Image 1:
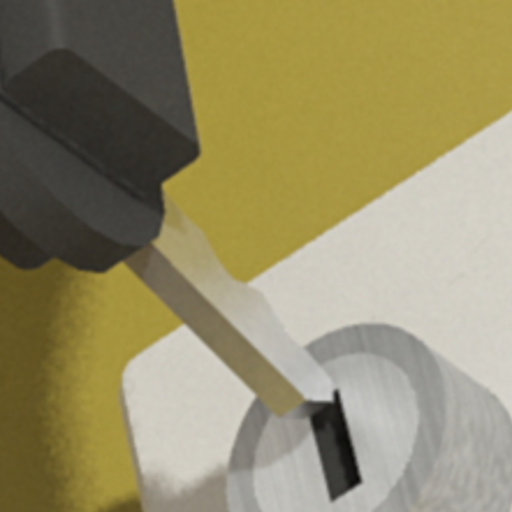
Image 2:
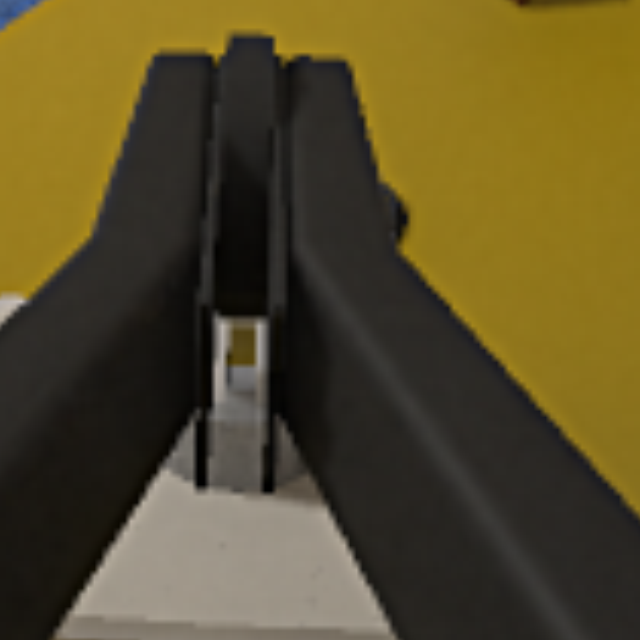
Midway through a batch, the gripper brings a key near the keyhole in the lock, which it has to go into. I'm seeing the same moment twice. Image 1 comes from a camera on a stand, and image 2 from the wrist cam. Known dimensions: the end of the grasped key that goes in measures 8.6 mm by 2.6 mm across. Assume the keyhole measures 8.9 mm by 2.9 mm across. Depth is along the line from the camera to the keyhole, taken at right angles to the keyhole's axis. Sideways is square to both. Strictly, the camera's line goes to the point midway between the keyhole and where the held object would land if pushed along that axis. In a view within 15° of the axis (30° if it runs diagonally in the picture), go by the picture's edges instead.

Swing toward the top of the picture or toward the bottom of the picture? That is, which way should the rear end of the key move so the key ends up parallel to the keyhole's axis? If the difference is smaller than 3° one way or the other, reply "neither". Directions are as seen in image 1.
down
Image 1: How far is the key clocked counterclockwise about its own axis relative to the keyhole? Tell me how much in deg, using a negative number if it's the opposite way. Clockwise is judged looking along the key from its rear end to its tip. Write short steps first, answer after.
Across its tip, its midline runs from [303, 409] to [332, 390]
Matched to the keyhole, that would run from [303, 408] to [332, 391]
So it's rolled about 1° counterclockwise
Answer: 1
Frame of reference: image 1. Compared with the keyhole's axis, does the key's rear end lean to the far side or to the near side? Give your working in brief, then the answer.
If it were straight, the key would be seen about 46° from end-on
It's seen about 62° from end-on
Its rear end leans 62 - 46 = 16° to the far side, so its tip points to the near side
Answer: far side
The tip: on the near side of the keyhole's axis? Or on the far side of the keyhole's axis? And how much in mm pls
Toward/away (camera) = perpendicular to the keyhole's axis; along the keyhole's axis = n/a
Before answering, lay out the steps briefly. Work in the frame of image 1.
Image 1: tip at [318, 400], keyhole at [334, 445]
Image 2: tip at [241, 380], keyhole at [241, 358]
Let g be the gap along the axis, d the offset away from image 1's camera, and s the offset downward in image 1
s ≈ -2.0 mm
In image 1 it looks 2.9 mm out along the axis: 0.71 g + 0.7 d = 2.9
In image 2 it looks -2.2 mm out along the axis: 0.77 g - 0.55 d + 0.32 s = -2.2
Solving: g = 0.5 mm, d = 3.6 mm
Answer: far side, 3.6 mm
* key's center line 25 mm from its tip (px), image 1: [94, 173]
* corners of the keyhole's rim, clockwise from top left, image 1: [306, 408], [338, 388], [363, 483], [331, 503]
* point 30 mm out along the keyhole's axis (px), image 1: [70, 263]
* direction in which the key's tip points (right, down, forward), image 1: [0.58, 0.63, 0.52]
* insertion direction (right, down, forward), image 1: [0.54, 0.41, 0.74]
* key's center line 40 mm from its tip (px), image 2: [248, 97]
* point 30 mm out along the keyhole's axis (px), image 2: [251, 95]
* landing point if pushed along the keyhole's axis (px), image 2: [240, 384]
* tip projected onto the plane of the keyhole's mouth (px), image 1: [322, 403]
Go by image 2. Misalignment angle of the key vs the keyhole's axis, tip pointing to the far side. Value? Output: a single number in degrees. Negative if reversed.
18
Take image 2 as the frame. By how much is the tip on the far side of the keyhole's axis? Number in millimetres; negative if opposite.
-4.1
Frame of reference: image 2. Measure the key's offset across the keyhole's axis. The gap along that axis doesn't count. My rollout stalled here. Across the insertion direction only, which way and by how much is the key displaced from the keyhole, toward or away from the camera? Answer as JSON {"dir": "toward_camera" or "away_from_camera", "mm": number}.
{"dir": "toward_camera", "mm": 4.1}
